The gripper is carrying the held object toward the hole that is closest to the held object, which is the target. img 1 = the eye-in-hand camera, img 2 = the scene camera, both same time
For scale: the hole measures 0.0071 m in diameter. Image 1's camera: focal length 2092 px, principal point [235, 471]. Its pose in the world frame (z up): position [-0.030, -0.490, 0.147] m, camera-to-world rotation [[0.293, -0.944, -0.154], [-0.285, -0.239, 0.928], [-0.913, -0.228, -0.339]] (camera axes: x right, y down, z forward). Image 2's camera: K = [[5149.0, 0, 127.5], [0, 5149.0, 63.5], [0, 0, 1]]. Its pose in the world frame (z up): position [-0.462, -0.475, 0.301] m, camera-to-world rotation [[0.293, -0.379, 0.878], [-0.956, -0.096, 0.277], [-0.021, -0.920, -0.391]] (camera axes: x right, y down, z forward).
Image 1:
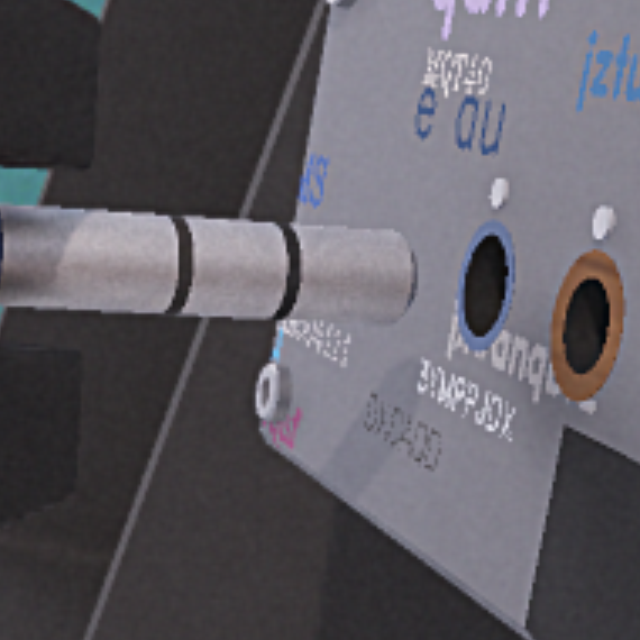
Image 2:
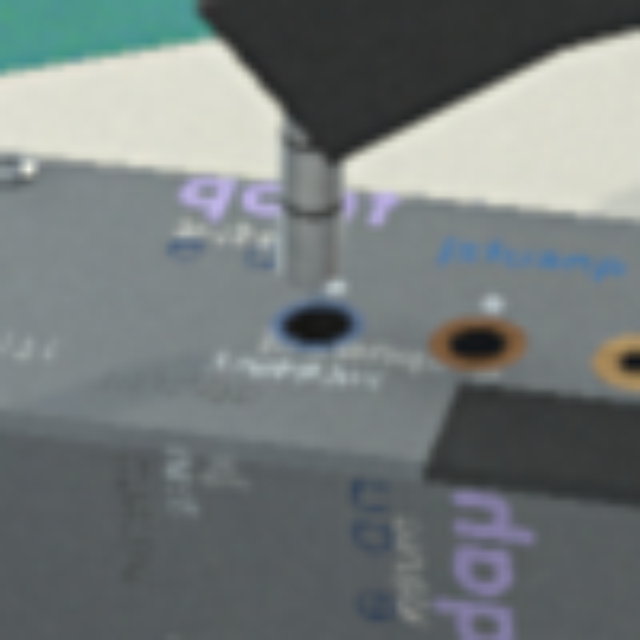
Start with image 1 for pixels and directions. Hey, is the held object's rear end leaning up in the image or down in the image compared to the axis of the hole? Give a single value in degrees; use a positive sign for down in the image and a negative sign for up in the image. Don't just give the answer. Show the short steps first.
Tip at [403, 279]
20 mm back along its center line: [125, 262]
If it were straight, that would be at [119, 242]
The difference has a component of 19.3 px down in the image
At about 15.56 px/mm, that's 19.3 / 15.56 = 1.2 mm
Its rear end leans asin(1.2 / 20) = 3° that way, so its tip points up in the image
Final answer: 3

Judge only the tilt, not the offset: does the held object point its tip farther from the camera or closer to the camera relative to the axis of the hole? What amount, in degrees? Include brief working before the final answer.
If it were straight, the held object would be seen about 68° from end-on
It's seen about 63° from end-on
Its rear end leans 68 - 63 = 5° closer to the camera, so its tip points farther from the camera
Final answer: Farther, 5°
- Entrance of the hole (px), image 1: [485, 286]
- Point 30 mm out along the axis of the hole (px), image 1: [60, 229]
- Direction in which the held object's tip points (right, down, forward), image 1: [0.92, 0.02, 0.38]
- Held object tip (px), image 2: [309, 275]
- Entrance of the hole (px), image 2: [317, 325]
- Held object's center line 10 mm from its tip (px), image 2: [312, 190]
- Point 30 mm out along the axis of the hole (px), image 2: [303, 55]
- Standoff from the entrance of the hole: 5.9 mm
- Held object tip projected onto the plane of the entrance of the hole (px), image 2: [311, 326]
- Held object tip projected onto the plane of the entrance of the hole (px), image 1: [481, 289]

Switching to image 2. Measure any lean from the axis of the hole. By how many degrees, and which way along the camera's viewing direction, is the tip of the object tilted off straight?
4° away from the camera

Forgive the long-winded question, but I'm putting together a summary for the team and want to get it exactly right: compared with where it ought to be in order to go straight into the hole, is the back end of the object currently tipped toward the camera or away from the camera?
Toward
